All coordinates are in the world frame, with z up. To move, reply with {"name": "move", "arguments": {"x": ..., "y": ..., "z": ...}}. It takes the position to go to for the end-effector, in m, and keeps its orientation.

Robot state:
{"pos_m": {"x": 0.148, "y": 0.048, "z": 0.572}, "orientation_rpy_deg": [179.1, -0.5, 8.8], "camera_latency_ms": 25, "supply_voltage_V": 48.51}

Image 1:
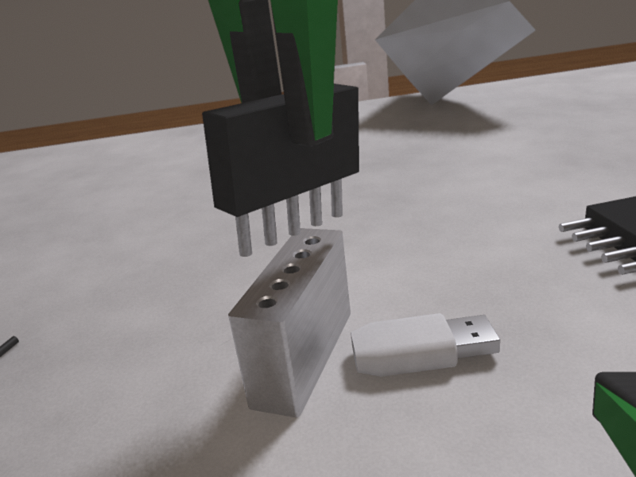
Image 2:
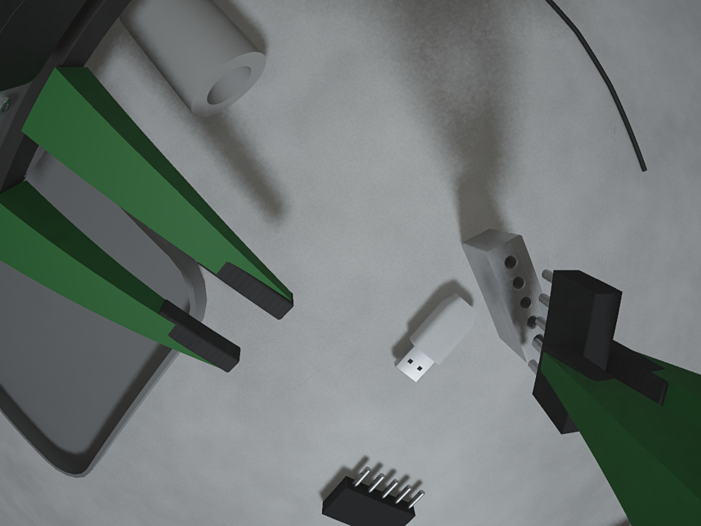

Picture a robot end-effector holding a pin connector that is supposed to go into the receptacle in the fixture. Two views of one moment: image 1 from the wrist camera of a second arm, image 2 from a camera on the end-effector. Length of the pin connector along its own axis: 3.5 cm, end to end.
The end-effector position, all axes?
{"x": 0.148, "y": 0.048, "z": 0.572}
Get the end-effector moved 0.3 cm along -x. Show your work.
Now at {"x": 0.148, "y": 0.048, "z": 0.572}
Move by {"x": -0.003, "y": 0.000, "z": 0.000}
x: 0.148 - 0.003 = 0.145
y: 0.048 + 0.000 = 0.048
z: 0.572 + 0.000 = 0.572
Answer: {"name": "move", "arguments": {"x": 0.145, "y": 0.048, "z": 0.572}}
